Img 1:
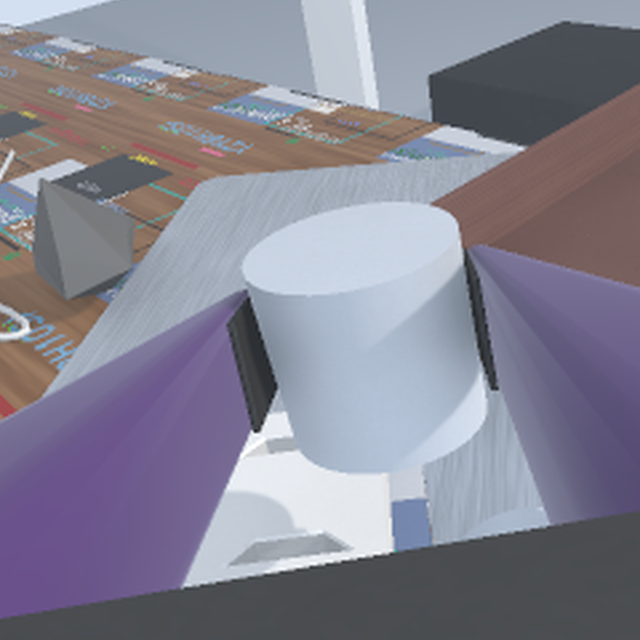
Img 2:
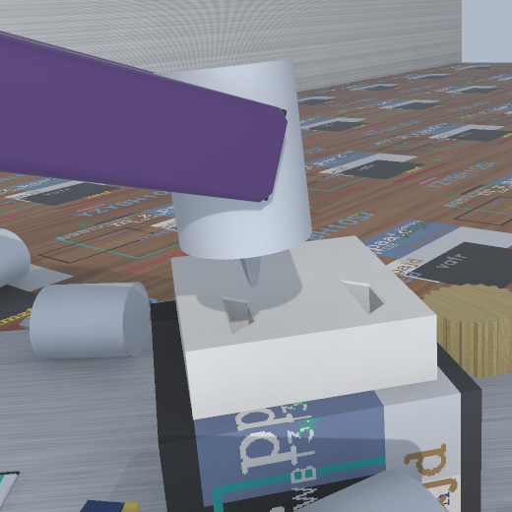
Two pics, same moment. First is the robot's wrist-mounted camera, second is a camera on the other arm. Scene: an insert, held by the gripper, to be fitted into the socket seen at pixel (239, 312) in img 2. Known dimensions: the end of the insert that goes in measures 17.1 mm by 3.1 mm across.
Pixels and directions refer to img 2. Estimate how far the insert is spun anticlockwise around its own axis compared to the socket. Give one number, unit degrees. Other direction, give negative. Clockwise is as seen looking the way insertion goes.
0
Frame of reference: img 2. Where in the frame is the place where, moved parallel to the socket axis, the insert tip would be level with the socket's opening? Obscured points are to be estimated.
(258, 350)
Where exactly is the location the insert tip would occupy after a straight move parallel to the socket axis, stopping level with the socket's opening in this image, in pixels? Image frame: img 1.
(410, 526)
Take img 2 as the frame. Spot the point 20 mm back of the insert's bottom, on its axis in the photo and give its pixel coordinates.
(238, 181)
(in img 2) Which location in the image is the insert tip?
(252, 282)
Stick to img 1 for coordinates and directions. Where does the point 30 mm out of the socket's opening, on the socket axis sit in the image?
(252, 407)
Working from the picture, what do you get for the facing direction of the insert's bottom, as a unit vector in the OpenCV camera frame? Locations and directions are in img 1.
[0.19, 0.81, 0.56]
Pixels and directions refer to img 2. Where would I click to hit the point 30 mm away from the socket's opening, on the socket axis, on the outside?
(227, 182)
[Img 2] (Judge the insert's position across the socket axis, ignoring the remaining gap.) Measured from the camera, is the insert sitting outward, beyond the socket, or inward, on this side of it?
Inward
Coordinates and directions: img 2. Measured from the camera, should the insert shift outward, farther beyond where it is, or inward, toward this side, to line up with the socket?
Outward
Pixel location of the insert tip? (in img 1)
(400, 462)
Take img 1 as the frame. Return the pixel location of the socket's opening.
(287, 546)
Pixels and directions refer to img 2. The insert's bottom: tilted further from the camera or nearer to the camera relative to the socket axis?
Nearer
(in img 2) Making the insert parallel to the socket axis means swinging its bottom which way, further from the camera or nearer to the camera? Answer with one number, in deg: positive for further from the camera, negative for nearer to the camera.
+3
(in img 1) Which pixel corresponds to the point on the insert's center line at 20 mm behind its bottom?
(377, 366)
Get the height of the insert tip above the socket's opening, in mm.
14.4
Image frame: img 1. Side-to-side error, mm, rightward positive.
21.6 mm
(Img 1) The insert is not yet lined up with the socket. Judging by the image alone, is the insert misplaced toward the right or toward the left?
Toward the right
